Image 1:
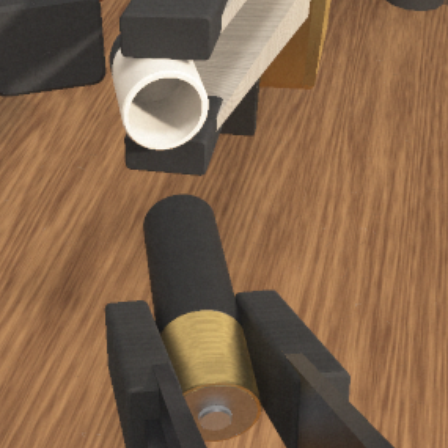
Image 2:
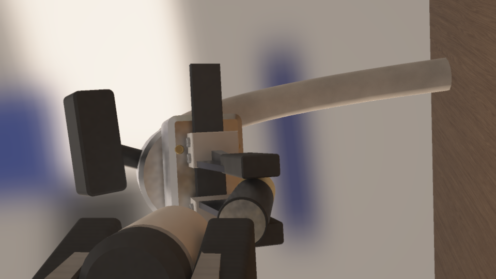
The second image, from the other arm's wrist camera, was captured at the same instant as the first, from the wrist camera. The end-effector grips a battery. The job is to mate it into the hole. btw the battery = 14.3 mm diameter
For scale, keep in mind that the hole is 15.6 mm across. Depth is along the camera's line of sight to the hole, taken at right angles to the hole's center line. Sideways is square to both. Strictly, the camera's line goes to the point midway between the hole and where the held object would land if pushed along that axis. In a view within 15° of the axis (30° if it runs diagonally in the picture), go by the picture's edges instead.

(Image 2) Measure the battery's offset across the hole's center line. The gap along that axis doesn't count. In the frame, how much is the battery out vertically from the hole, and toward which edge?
1 mm, toward the top edge

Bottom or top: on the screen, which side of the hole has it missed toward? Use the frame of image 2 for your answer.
top

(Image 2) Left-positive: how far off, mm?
-12 mm

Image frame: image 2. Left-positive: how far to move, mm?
12 mm

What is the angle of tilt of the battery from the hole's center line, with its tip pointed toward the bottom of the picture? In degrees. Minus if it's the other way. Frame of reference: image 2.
2.9

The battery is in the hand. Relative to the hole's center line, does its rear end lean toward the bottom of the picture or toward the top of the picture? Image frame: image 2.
up
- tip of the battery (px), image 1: (178, 223)
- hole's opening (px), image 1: (165, 112)
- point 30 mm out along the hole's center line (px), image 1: (189, 190)
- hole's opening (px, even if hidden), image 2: (175, 245)
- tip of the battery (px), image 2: (241, 223)
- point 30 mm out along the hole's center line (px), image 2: (202, 220)
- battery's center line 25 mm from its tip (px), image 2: (250, 204)
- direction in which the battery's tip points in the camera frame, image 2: [-0.10, 0.06, -0.99]
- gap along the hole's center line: 23 mm
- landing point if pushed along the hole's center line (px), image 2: (230, 243)
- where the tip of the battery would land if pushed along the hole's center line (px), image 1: (162, 163)
